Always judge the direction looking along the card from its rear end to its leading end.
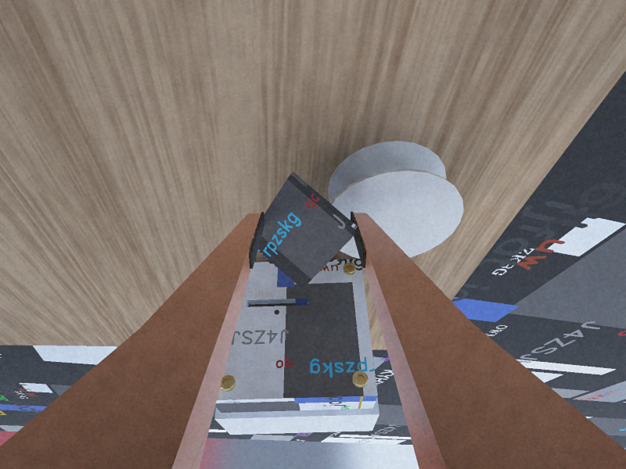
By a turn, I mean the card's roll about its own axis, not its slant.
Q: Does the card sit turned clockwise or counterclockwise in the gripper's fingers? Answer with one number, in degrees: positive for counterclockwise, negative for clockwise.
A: -30.8

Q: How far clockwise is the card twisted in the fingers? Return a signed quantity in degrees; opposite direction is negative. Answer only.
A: 30.8
